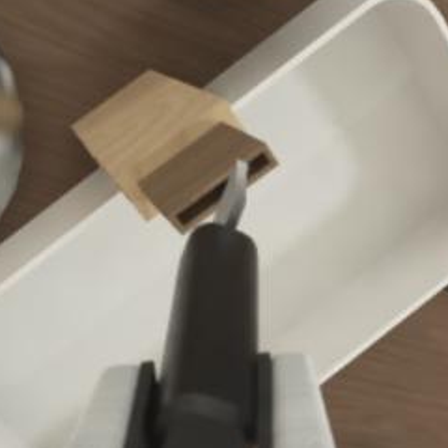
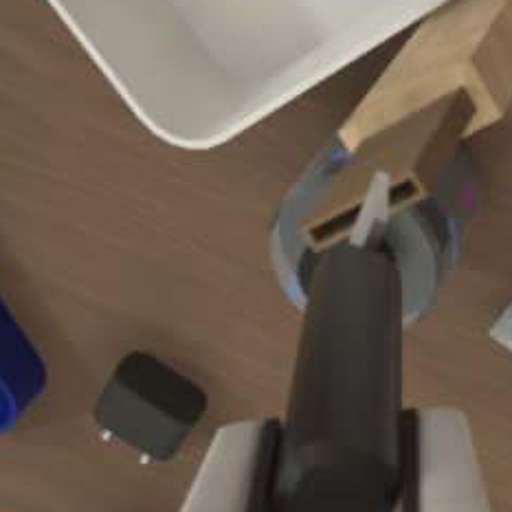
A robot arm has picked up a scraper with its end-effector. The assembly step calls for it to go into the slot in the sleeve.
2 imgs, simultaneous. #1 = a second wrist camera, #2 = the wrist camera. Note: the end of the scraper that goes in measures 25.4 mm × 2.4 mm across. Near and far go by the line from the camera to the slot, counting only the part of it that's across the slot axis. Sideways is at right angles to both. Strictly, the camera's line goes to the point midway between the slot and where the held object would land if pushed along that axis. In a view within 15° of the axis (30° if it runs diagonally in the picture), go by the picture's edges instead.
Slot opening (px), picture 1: (223, 189)
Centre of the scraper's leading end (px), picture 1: (223, 200)
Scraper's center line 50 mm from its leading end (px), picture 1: (216, 284)
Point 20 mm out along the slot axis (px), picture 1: (244, 204)
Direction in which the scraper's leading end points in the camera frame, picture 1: [-0.05, -0.49, 0.87]
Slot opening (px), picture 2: (362, 212)
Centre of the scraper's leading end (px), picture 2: (360, 218)
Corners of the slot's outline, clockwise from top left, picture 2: (308, 231), (409, 179), (418, 192), (317, 244)
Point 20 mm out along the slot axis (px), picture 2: (332, 258)
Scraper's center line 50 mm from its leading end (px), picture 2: (351, 316)
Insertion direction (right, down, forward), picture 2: [0.21, -0.59, 0.78]
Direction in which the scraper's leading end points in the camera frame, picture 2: [-0.05, -0.49, 0.87]
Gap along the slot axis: 5.7 mm
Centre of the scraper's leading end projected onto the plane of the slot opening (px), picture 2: (368, 206)
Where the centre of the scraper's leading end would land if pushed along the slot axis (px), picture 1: (218, 195)
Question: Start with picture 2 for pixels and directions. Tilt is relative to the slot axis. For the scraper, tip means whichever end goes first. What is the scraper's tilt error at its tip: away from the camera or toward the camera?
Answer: The tip is off by 15° away from the camera.
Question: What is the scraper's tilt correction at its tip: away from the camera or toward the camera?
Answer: The tip needs 15° toward the camera.
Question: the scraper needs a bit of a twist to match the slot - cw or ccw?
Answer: cw
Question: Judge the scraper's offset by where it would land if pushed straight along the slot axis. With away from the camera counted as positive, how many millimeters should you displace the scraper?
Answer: 2.0 mm
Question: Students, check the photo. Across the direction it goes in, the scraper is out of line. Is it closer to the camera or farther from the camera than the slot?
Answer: Closer
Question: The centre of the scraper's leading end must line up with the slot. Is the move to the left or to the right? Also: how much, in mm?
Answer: Left, 0.5 mm
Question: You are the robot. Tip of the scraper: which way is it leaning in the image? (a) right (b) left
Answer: b
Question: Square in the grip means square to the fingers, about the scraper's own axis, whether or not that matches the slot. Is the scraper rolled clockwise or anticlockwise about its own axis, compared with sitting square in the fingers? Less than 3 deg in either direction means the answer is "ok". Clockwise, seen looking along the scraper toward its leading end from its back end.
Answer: Clockwise
